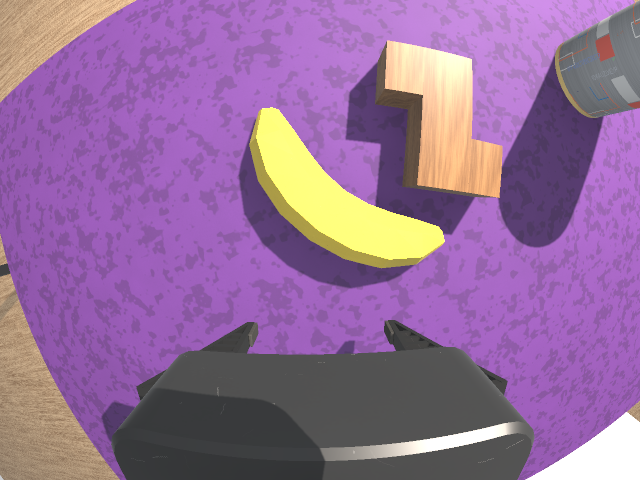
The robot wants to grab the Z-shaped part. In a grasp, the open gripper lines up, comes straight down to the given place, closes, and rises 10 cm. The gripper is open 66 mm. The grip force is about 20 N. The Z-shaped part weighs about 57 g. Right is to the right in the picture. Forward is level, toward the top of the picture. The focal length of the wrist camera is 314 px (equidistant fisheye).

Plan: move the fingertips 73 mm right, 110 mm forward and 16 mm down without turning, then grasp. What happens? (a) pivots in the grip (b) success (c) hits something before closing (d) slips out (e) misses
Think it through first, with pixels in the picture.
Open fingertips: (395, 120) and (499, 130)
Their height above the table: 13 mm
Way in: clear.
The fingers overlap it by 16 mm from their tips.
Width at the pads: 28 mm
Once gripped, the pads press on it about 5° from head-on.
Weight: about 57 g
Center of mass: (438, 122), 0 mm horizontally from the middle of where it's gripped
The pads can hold that.
Answer: b
